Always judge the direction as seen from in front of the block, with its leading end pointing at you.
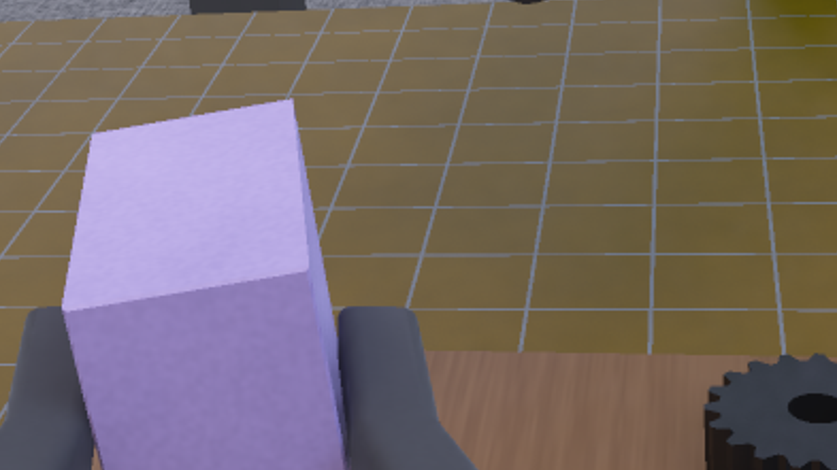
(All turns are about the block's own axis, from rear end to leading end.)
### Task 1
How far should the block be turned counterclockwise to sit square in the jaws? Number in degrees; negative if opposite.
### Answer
10.6
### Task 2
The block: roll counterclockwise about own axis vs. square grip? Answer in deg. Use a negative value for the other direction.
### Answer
-10.6
